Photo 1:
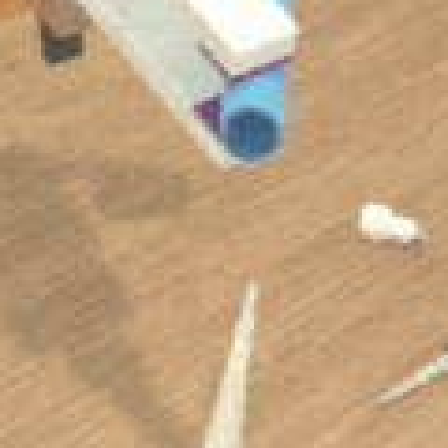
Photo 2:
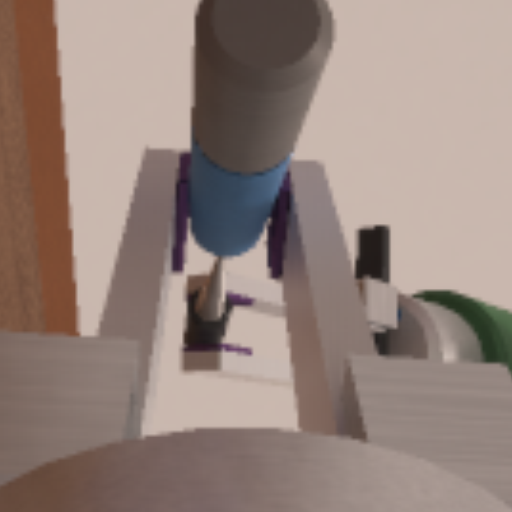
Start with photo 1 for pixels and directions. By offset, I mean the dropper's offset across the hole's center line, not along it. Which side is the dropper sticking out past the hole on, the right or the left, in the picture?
right

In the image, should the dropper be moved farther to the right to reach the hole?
No

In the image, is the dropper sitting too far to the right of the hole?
Yes

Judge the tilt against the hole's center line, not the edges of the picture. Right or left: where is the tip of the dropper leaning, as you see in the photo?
right
